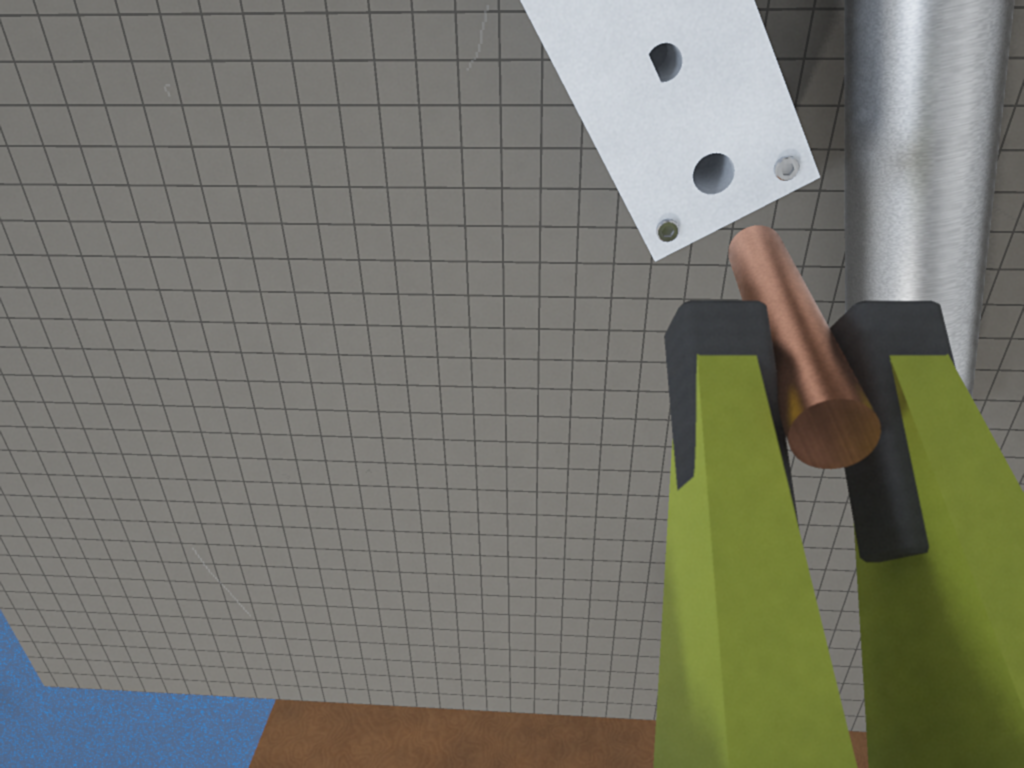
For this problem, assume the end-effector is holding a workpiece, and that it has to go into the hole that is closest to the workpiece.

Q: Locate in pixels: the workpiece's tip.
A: (755, 250)
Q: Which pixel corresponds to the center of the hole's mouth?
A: (713, 173)
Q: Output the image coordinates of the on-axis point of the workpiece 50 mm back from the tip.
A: (827, 421)
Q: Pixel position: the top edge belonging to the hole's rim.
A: (716, 152)
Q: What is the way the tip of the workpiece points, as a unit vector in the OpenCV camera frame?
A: [0.15, -0.51, 0.84]
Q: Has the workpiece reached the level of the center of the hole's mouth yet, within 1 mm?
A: No
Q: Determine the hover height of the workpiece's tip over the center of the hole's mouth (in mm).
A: 42 mm
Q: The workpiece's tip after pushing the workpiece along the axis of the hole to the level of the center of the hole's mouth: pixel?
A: (708, 185)
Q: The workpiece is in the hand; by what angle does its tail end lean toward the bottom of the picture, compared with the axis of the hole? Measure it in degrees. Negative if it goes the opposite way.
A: +0.7
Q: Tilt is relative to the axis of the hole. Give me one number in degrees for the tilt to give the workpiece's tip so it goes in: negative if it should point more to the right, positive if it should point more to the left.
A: +5.1°
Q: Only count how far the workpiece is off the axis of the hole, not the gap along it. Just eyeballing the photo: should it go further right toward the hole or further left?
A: It should go further right.
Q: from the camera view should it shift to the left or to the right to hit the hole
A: to the right
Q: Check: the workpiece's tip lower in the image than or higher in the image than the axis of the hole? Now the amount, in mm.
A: Lower, 2 mm
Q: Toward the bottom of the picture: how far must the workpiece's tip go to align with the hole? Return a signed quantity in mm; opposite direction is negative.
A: -2
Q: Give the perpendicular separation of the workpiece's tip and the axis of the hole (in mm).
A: 3 mm
